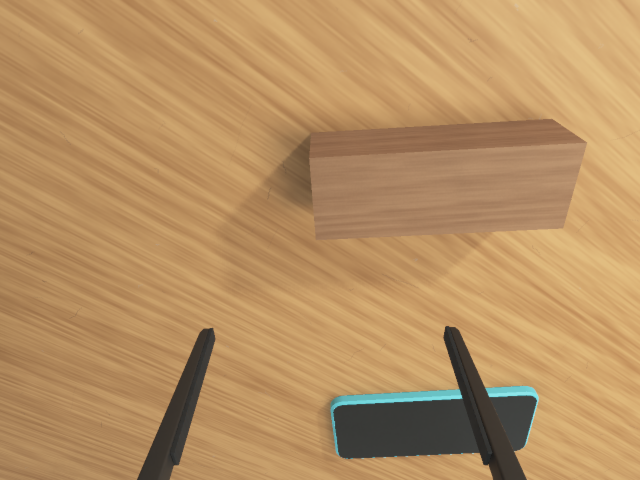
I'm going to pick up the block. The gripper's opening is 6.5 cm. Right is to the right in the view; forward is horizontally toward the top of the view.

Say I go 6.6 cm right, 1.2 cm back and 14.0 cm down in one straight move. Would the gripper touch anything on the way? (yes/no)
yes
